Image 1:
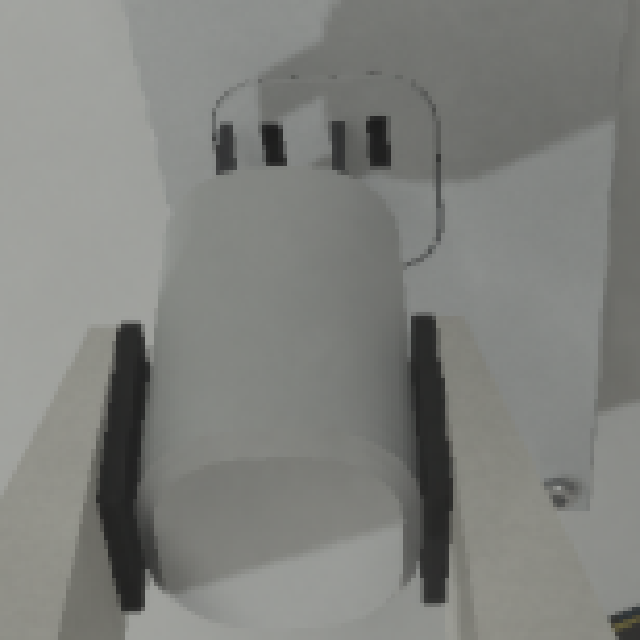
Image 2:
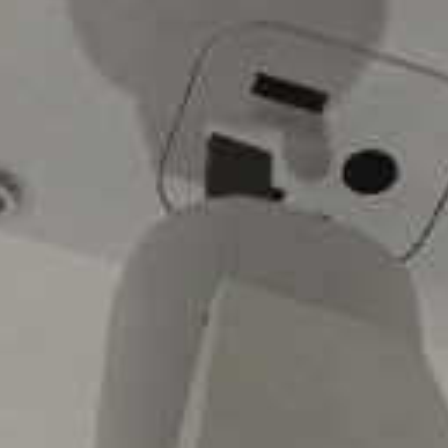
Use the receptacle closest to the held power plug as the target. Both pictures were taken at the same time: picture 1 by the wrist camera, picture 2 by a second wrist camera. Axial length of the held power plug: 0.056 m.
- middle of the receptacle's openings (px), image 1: (329, 180)
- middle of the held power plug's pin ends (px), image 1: (285, 179)
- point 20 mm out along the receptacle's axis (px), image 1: (321, 287)
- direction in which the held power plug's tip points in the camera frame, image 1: [-0.02, -0.72, 0.70]
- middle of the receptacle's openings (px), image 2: (316, 157)
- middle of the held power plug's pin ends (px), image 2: (262, 211)
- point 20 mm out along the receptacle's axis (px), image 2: (318, 289)
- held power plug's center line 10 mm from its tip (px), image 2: (262, 272)
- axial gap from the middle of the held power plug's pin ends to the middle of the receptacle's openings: 4.9 mm
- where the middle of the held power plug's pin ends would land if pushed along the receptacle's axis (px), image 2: (263, 181)
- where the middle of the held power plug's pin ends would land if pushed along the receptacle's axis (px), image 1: (288, 154)

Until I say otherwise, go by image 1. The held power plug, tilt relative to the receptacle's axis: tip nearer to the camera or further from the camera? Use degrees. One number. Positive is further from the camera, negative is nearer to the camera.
1

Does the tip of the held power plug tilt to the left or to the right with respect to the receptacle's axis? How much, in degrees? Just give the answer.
left, 4°

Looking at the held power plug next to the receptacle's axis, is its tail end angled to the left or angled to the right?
right

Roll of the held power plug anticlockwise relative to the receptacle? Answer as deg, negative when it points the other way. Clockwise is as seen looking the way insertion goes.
-4

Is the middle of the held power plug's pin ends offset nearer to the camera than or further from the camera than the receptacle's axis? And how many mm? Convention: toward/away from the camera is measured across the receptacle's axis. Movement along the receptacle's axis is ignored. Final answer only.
nearer, 3.2 mm
